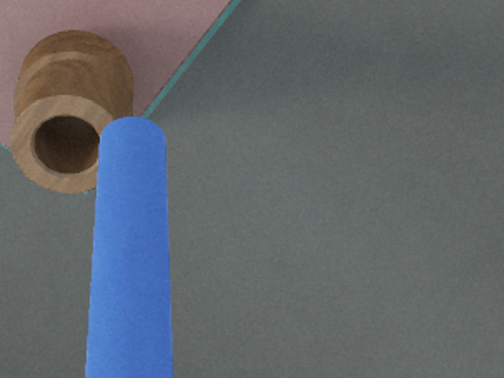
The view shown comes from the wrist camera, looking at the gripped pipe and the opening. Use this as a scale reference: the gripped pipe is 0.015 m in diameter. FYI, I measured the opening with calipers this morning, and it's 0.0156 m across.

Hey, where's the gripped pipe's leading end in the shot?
(132, 142)
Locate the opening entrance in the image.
(67, 147)
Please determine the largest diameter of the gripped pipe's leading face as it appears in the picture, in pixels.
66 px
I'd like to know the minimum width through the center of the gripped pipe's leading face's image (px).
51 px
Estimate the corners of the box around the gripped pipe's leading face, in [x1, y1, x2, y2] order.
[99, 116, 165, 167]
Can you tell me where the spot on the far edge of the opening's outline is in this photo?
(65, 175)
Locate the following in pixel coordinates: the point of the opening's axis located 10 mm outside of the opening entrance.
(63, 170)
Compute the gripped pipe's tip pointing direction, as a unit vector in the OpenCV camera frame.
[0.01, -0.73, 0.68]
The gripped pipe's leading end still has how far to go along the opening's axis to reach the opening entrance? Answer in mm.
1.5 mm
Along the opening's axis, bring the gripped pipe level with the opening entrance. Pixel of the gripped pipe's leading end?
(132, 139)
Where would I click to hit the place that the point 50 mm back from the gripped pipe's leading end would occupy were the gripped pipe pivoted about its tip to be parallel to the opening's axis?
(130, 288)
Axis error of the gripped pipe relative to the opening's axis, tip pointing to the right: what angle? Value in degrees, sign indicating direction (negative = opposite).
-1
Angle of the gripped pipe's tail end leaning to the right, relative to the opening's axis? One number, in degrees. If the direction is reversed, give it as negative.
1
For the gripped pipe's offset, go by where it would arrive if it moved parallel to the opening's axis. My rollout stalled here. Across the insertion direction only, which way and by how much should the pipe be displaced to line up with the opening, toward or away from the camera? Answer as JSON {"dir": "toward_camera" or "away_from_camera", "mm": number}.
{"dir": "away_from_camera", "mm": 3.6}
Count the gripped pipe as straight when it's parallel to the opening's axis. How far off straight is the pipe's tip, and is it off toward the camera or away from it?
10°, toward the camera
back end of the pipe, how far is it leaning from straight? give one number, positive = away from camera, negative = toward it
+10°
